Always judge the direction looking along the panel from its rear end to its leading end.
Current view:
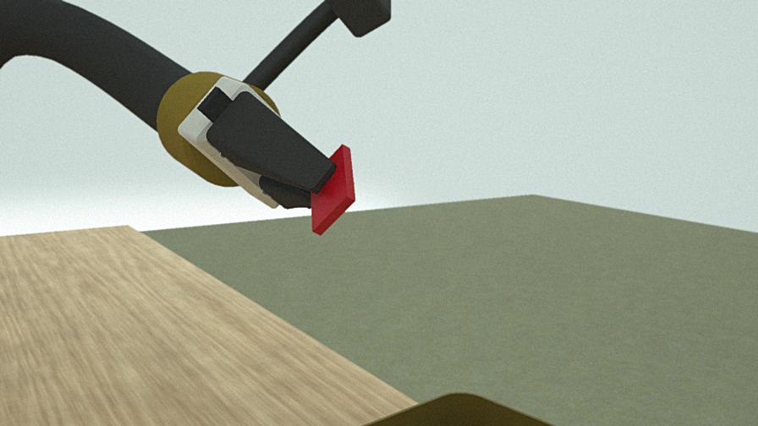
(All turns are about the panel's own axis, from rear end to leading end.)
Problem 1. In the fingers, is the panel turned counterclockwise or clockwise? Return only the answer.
clockwise
